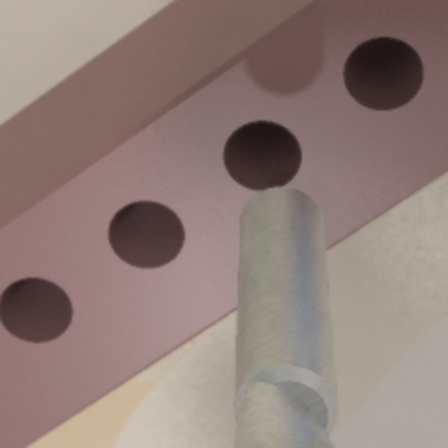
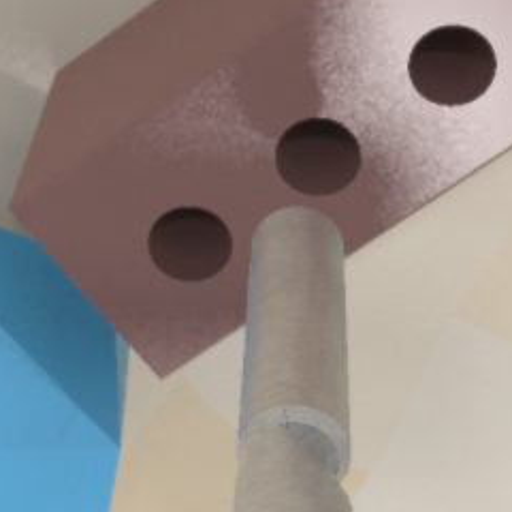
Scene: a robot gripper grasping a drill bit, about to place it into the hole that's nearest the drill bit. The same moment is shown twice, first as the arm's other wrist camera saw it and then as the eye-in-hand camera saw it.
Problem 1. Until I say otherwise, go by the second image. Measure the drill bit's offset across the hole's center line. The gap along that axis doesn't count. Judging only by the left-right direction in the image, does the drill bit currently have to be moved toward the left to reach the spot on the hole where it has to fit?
No
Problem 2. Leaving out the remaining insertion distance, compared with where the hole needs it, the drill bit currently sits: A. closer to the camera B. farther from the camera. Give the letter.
B
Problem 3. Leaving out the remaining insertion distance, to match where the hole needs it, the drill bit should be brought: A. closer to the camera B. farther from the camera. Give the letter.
A
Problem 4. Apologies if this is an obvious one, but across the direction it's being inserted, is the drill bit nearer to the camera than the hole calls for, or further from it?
further
